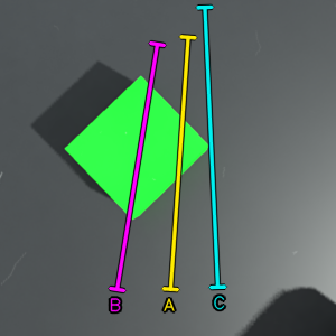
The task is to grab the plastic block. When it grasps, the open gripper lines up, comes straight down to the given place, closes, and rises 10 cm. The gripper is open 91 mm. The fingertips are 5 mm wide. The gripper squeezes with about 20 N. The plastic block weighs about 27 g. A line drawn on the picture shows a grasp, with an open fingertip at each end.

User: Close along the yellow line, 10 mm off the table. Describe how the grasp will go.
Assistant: It slips out as the fingers close.
